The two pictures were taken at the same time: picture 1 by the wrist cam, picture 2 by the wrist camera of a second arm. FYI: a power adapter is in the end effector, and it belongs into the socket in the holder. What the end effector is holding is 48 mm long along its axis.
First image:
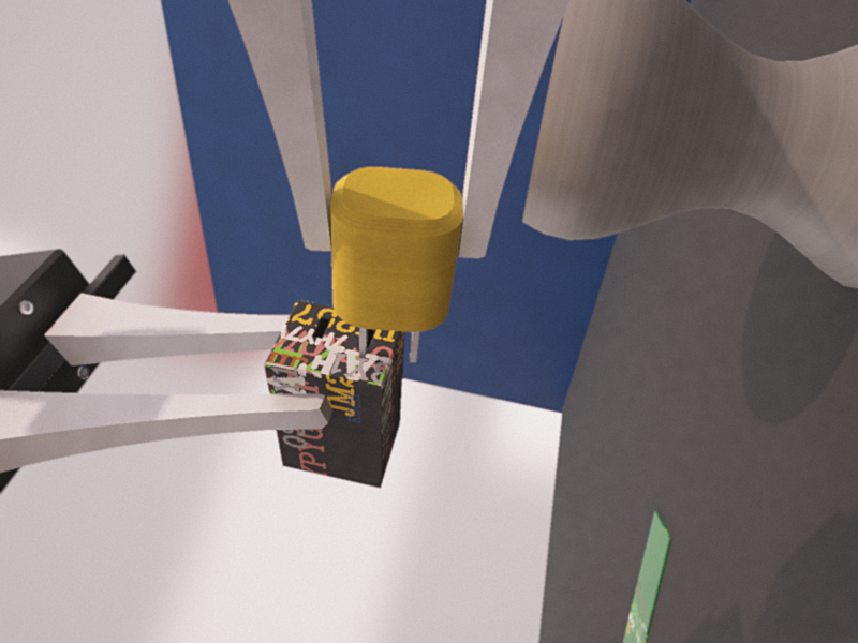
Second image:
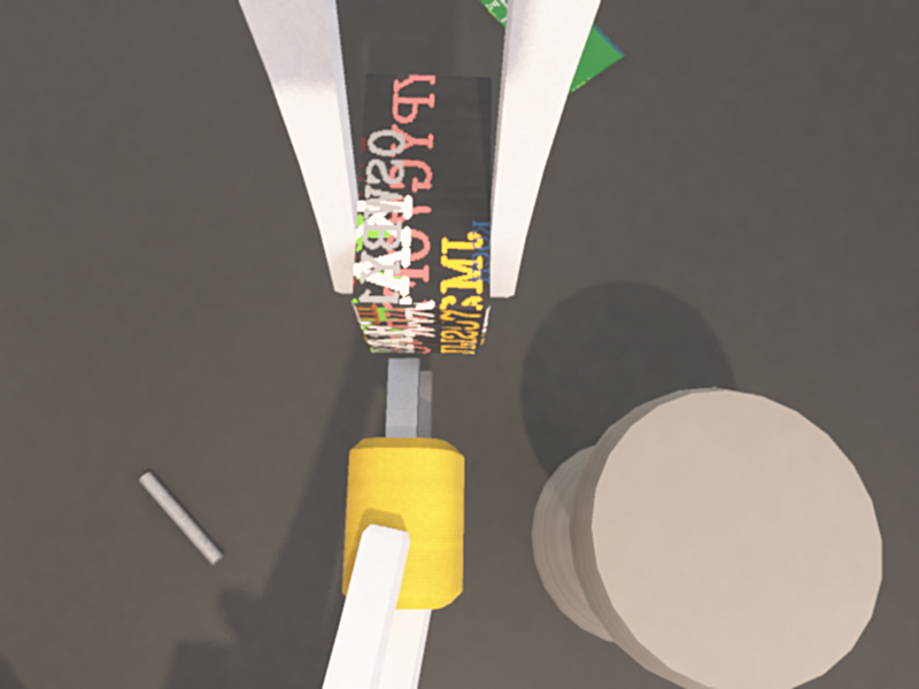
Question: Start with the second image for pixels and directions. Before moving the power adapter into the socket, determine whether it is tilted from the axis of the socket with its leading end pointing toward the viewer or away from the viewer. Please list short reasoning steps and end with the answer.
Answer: If it were straight, the power adapter would be seen about 76° from end-on
It's seen about 77° from end-on
Its tail end leans 77 - 76 = 1° away from the viewer, so its leading end points toward the viewer
=> Toward

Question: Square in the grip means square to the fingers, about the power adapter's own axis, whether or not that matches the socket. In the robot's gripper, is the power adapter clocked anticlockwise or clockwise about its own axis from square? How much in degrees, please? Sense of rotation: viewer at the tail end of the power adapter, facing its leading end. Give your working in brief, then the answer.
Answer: Across its leading end, its midline runs from [397, 364] to [426, 364]
Square in the fingers, that would run from [397, 364] to [426, 364]
So it's rolled about 0°
=> 0°

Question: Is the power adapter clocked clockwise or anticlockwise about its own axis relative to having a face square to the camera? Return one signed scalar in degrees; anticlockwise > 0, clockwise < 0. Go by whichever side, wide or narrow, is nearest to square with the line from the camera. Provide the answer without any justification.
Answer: 14

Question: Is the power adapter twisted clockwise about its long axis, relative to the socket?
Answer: No

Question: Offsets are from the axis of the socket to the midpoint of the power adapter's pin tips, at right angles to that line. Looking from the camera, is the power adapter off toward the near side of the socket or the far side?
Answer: Far side

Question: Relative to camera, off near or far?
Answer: Far

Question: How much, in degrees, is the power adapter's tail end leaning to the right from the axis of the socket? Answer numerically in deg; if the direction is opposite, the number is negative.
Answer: 0

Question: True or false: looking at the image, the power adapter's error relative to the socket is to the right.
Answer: False

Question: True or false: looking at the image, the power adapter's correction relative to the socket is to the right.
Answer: True
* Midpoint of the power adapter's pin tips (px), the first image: [388, 351]
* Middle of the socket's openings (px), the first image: [344, 331]
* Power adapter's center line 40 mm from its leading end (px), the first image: [396, 225]
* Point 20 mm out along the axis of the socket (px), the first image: [342, 275]
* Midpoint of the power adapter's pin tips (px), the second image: [411, 364]
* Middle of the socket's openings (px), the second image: [441, 334]
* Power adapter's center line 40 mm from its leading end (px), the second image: [405, 558]
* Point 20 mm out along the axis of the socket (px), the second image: [438, 435]
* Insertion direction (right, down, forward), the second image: [0.02, -0.96, 0.28]
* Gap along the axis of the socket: 2.8 mm
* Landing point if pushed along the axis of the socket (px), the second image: [412, 352]
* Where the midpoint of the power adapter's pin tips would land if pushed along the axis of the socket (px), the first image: [388, 359]

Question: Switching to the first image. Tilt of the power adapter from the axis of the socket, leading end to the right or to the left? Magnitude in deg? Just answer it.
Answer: Left, 2°

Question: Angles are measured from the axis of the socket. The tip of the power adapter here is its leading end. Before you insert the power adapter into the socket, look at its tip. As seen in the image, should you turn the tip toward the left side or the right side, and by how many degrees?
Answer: The right side, 2 degrees
